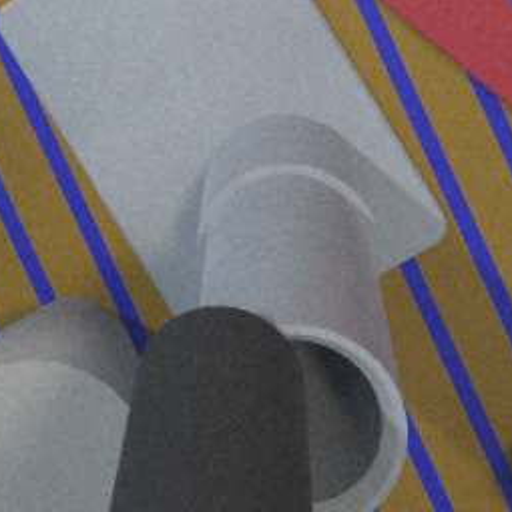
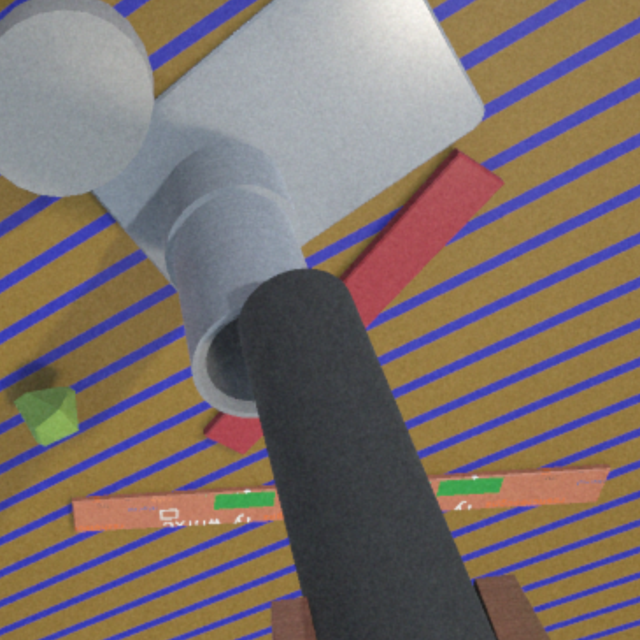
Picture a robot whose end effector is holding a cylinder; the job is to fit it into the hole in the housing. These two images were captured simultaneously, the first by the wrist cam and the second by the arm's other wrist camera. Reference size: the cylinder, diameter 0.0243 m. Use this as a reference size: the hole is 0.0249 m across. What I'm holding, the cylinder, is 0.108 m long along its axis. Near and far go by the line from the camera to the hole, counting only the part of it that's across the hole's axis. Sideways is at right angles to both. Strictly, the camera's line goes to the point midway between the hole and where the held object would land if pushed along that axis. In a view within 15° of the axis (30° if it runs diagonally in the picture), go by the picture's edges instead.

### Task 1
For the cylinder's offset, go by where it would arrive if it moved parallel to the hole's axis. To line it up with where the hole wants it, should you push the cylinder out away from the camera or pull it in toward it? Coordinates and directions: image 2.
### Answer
Push out
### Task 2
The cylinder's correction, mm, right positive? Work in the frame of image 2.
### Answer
-9.1 mm
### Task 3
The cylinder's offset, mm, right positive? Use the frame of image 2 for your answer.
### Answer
9.1 mm
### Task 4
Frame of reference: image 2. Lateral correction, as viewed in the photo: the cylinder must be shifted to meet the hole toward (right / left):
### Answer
Left
